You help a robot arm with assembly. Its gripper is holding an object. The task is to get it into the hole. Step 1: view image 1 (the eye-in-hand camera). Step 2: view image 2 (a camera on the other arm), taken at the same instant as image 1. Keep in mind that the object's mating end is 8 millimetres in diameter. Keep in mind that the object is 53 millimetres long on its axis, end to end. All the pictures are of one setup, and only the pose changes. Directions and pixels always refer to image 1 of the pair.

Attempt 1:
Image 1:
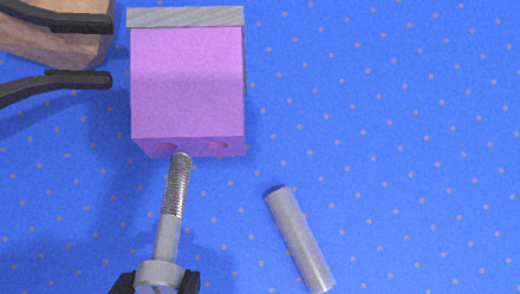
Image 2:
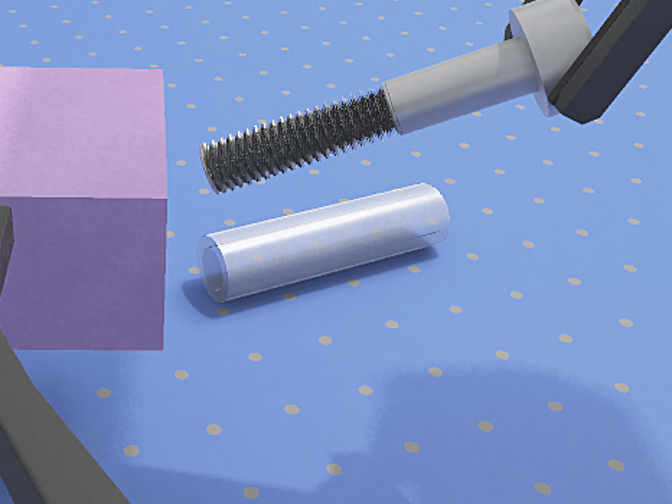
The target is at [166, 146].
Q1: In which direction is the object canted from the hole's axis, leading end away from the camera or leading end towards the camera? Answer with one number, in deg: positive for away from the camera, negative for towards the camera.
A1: 22.9
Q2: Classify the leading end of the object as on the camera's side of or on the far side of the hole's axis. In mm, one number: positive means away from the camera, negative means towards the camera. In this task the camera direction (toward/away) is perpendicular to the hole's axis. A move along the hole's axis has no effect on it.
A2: -5.7
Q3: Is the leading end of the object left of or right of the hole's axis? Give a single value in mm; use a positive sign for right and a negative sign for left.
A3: 5.7
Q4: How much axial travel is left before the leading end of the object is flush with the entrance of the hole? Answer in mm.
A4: 6.4 mm

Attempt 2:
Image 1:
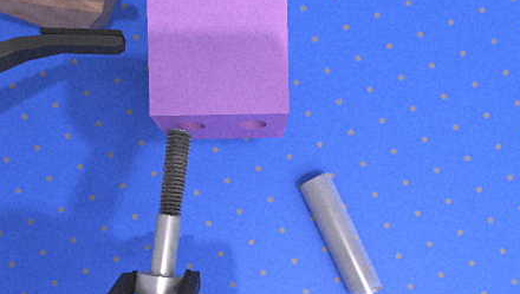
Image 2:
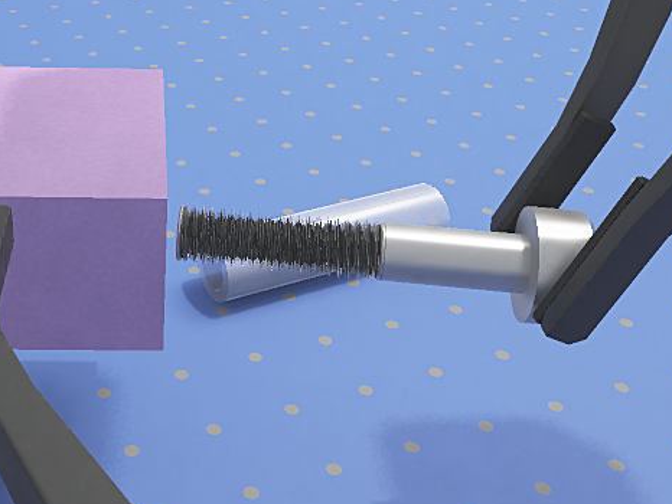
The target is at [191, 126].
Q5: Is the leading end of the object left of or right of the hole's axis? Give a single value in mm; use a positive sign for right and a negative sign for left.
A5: -3.5
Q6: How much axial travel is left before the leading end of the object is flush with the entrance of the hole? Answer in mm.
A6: 1.9 mm

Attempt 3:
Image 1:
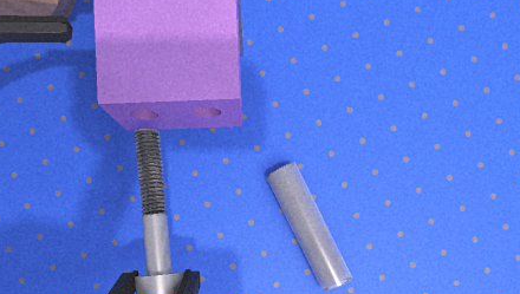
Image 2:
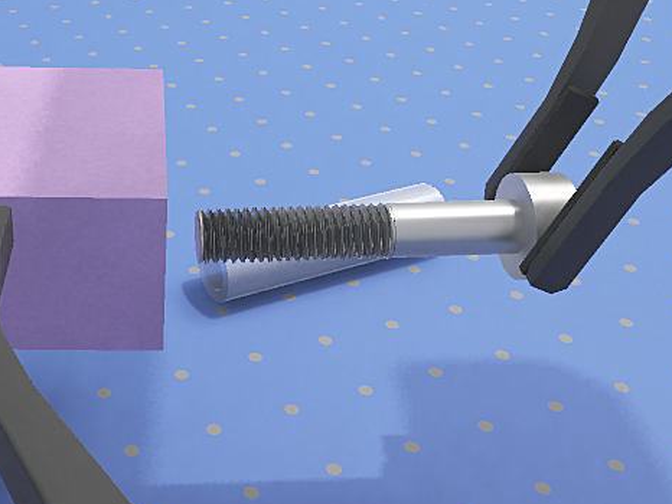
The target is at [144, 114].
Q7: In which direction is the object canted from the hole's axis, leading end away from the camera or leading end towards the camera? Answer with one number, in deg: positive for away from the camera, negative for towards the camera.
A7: 1.7
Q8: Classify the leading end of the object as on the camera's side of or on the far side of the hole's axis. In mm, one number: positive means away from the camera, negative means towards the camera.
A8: 2.5
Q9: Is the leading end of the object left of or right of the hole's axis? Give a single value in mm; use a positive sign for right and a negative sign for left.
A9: 0.6
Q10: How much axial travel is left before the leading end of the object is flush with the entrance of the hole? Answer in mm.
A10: 4.6 mm

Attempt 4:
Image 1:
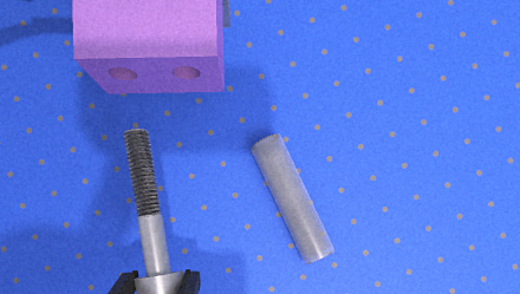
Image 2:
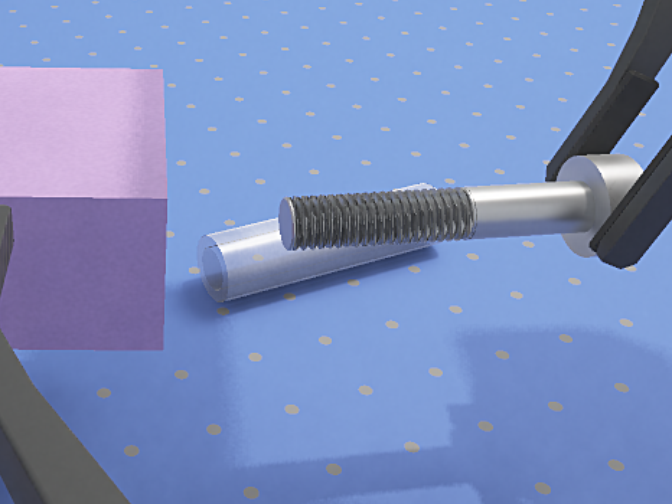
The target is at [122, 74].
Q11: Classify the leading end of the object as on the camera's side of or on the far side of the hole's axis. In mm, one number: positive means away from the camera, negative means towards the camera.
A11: 1.2
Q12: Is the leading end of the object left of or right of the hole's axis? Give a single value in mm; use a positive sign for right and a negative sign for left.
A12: 3.5
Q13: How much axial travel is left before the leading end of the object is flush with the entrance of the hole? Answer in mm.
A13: 17.3 mm

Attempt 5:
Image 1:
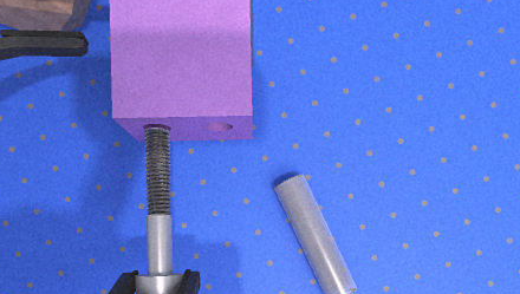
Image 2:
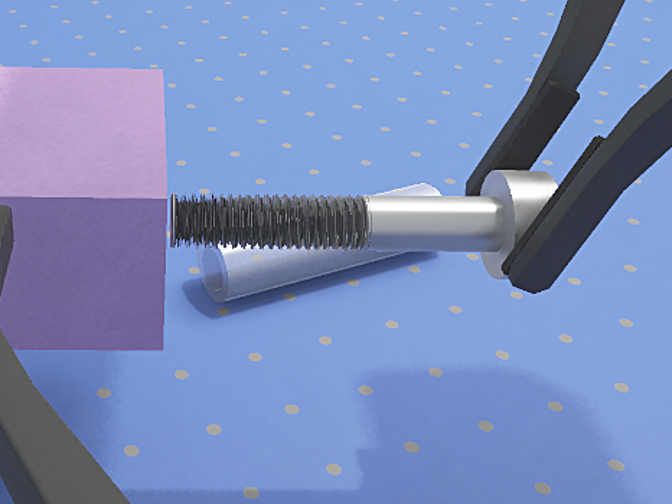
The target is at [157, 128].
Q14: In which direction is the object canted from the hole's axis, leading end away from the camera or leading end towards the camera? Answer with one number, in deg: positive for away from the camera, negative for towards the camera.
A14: 0.0
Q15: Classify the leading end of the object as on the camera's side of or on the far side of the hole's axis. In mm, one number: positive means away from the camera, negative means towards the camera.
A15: 0.0
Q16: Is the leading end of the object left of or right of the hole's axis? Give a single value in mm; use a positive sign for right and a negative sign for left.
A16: 0.0
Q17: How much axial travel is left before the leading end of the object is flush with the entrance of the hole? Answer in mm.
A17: 0.8 mm
